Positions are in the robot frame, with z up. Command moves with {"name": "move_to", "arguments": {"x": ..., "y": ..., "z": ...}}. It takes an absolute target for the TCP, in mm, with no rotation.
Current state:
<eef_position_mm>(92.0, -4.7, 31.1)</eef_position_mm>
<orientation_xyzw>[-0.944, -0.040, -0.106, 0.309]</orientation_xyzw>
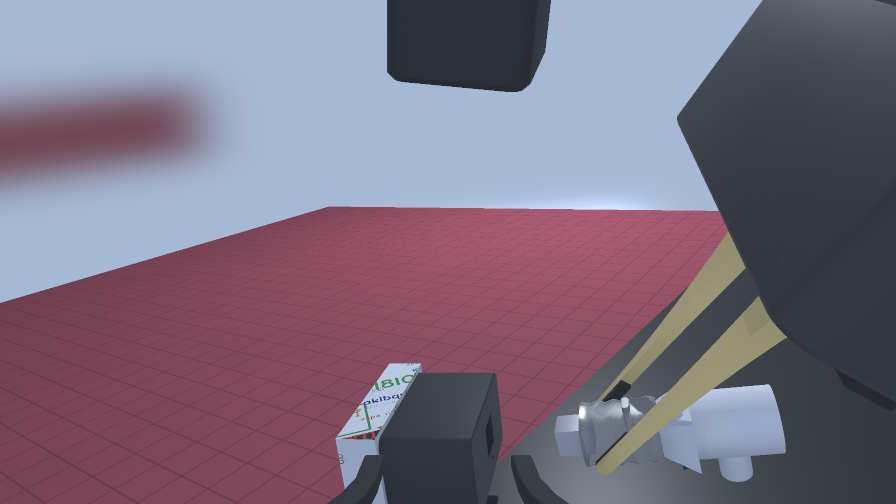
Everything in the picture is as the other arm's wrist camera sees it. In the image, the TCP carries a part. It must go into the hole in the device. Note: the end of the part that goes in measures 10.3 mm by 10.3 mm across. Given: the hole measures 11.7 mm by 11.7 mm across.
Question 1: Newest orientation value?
[-0.944, -0.040, -0.106, 0.309]
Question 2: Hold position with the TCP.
{"name": "move_to", "arguments": {"x": 92.0, "y": -4.7, "z": 31.1}}
